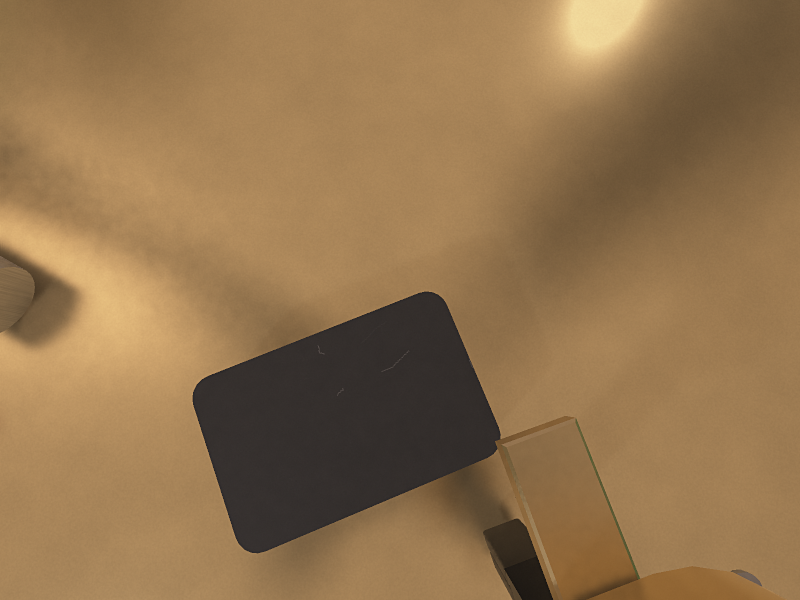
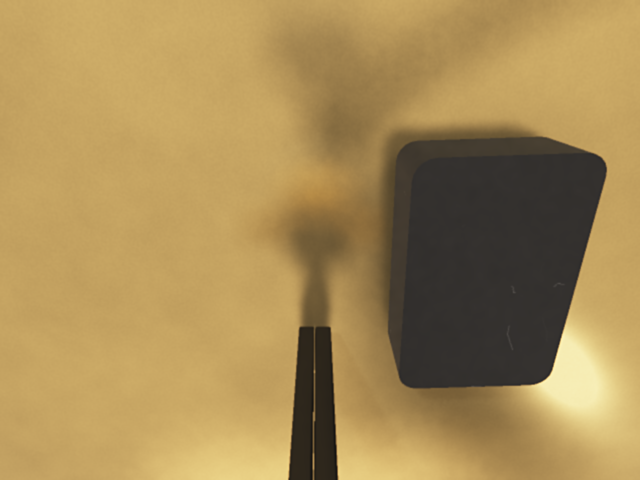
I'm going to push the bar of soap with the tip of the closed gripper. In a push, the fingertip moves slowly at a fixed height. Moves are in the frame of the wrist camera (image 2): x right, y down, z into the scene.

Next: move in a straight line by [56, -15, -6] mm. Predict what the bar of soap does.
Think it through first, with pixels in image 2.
The push goes from [314, 337] to [458, 303].
In image 2, it goes mostly right.
The center of mass is at [476, 268]. Projected to the push's height, it's at [469, 260].
The push's line passes below the center of mass.
Pushing right, below the center of mass, turns it counterclockwise.
Answer: It slides, and turns counterclockwise by about 20° (seen from above).
